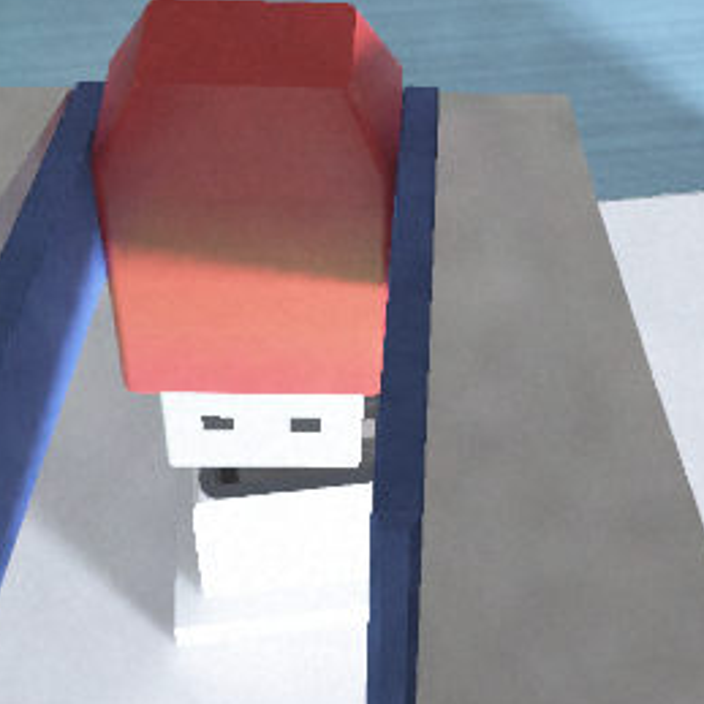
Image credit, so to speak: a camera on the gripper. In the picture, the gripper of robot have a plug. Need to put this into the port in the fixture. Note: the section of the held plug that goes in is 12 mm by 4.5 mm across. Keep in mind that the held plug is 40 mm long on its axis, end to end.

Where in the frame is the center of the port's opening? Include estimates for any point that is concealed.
(305, 441)
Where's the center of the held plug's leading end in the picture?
(267, 434)
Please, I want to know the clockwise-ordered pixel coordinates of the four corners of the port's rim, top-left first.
(214, 417), (393, 399), (398, 465), (214, 485)
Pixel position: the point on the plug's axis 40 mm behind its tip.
(247, 45)
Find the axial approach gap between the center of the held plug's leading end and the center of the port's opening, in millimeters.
8.8 mm
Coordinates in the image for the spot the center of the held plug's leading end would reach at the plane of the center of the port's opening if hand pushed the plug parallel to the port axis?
(272, 500)
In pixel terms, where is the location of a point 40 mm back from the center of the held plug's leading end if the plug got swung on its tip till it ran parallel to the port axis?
(234, 32)
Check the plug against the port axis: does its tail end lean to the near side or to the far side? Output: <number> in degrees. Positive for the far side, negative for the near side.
-1
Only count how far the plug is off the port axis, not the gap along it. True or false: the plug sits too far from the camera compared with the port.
False
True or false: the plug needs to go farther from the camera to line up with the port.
True
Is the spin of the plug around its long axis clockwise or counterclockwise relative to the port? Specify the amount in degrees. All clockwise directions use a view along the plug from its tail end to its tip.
clockwise, 7°
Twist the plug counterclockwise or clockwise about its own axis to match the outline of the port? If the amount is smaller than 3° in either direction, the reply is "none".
counterclockwise
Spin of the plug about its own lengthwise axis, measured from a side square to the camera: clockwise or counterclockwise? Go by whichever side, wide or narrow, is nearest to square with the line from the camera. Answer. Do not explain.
clockwise
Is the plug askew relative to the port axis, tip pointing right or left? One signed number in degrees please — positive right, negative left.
-1
